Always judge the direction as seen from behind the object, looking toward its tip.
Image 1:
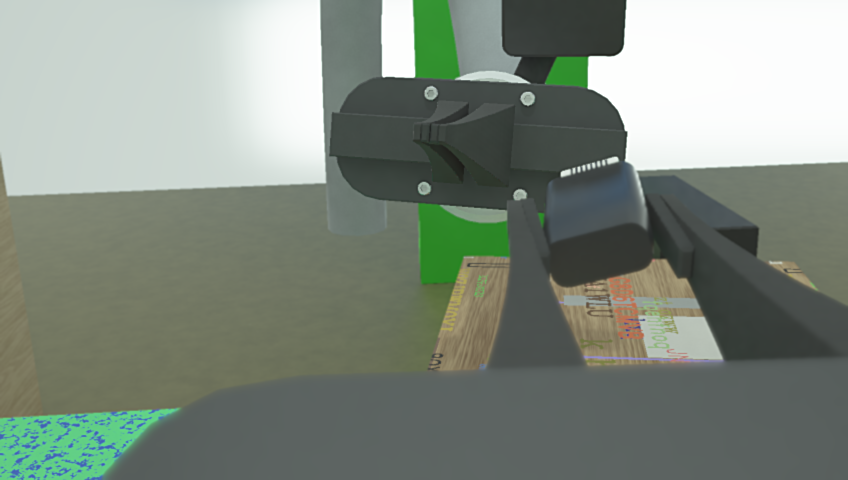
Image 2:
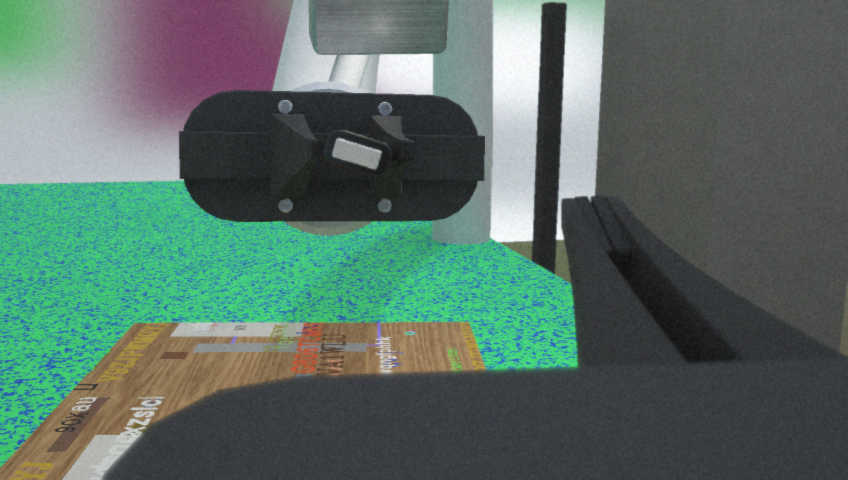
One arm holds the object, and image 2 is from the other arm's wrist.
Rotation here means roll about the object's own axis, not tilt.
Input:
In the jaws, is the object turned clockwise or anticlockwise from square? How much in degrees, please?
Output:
anticlockwise, 16°

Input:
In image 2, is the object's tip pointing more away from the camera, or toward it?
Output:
toward

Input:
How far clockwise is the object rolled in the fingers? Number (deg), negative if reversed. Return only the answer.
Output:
-16
